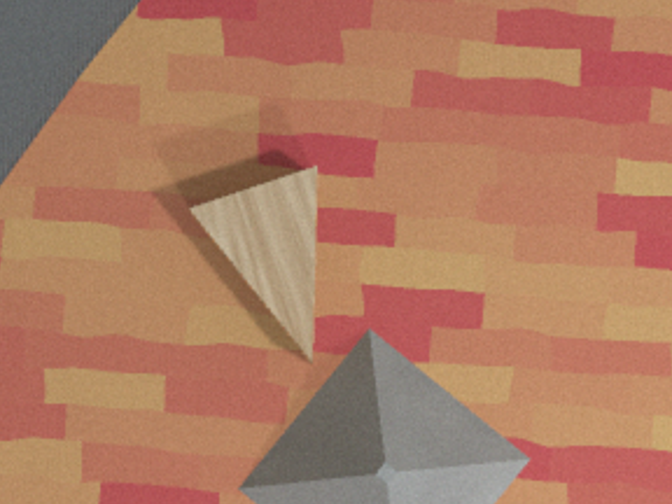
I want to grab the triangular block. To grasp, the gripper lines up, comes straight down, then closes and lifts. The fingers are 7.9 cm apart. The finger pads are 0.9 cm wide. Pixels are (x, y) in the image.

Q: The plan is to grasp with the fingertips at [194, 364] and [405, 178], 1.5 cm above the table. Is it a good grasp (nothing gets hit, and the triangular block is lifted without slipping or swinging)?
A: Yes
